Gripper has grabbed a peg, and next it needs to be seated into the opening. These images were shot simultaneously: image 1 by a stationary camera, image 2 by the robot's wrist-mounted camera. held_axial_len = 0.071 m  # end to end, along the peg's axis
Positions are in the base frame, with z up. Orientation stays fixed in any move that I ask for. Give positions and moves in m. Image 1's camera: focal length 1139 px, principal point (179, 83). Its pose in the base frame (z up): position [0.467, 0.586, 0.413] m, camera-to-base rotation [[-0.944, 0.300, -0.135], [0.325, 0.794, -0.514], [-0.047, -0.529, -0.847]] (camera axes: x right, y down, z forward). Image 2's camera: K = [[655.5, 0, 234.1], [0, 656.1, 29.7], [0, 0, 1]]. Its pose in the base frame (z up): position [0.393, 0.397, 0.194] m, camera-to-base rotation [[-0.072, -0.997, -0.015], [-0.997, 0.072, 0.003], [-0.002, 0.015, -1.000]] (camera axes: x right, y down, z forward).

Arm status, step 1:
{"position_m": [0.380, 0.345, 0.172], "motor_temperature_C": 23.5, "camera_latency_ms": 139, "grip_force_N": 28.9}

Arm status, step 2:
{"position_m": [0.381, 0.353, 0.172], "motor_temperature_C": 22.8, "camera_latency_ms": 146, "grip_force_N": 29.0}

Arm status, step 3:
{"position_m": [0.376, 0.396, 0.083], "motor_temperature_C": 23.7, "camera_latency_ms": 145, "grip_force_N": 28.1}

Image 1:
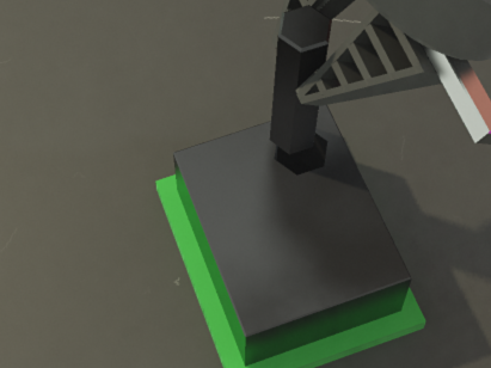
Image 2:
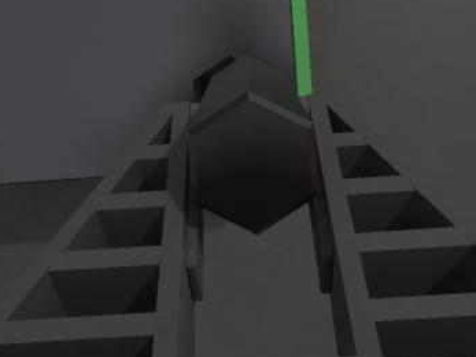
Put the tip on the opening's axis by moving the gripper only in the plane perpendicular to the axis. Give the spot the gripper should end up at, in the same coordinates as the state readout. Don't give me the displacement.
[0.374, 0.400, 0.083]
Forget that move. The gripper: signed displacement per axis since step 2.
[-0.005, 0.043, -0.089]
